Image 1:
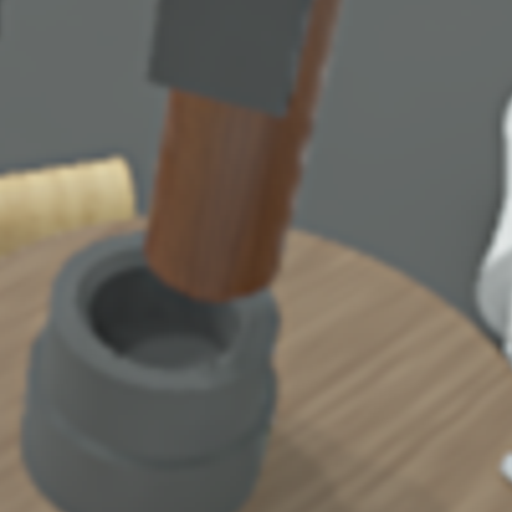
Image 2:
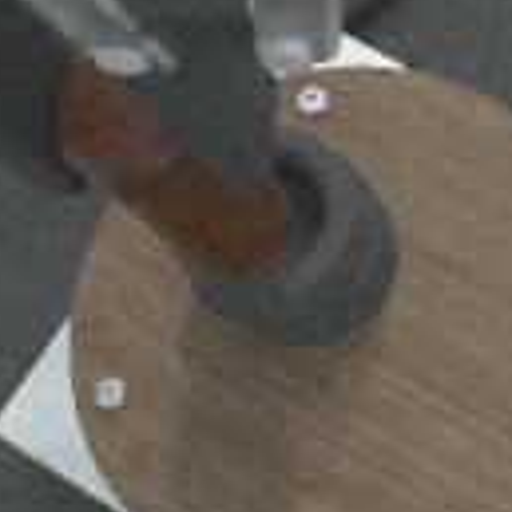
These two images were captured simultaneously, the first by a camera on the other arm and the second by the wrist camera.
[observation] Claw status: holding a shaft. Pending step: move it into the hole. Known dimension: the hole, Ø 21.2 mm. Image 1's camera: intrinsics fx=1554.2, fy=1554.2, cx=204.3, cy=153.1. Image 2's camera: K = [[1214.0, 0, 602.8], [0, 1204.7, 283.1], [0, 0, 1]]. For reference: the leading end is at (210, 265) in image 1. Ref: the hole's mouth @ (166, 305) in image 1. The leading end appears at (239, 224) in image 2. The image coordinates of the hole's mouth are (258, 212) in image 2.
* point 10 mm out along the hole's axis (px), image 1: (175, 250)
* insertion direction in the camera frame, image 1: [-0.14, 0.79, 0.59]
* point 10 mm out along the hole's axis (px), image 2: (239, 193)
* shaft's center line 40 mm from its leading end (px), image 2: (147, 133)
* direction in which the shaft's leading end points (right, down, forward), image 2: [0.00, 0.24, 0.97]
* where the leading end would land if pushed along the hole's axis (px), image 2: (257, 240)
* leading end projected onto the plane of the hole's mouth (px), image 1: (200, 315)
